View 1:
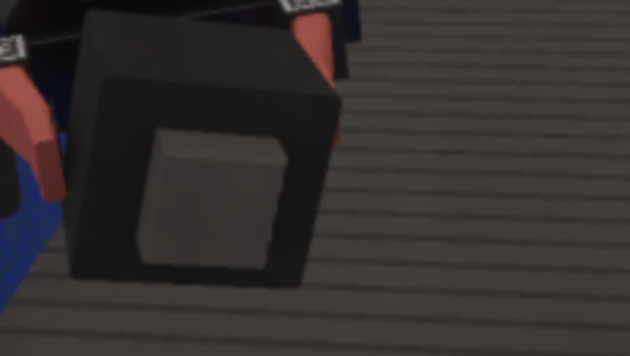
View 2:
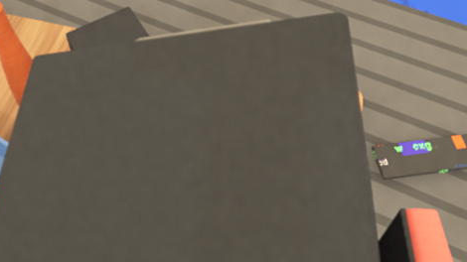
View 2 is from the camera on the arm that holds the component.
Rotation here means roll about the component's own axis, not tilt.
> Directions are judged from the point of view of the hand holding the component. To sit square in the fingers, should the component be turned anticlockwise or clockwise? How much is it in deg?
clockwise, 17 degrees
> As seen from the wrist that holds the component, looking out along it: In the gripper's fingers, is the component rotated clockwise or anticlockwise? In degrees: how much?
anticlockwise, 17 degrees
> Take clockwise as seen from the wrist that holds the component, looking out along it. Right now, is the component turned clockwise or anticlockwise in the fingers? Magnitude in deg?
anticlockwise, 17 degrees
